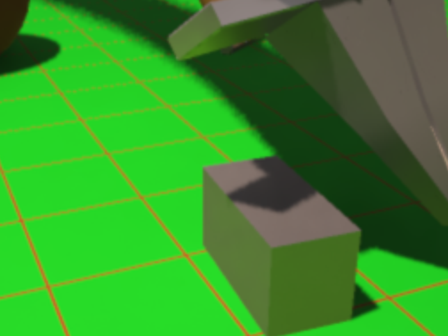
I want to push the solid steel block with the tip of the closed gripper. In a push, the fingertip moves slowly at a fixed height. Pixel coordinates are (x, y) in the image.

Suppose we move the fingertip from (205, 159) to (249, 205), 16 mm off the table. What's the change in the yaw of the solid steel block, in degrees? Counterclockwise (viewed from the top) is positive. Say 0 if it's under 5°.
0
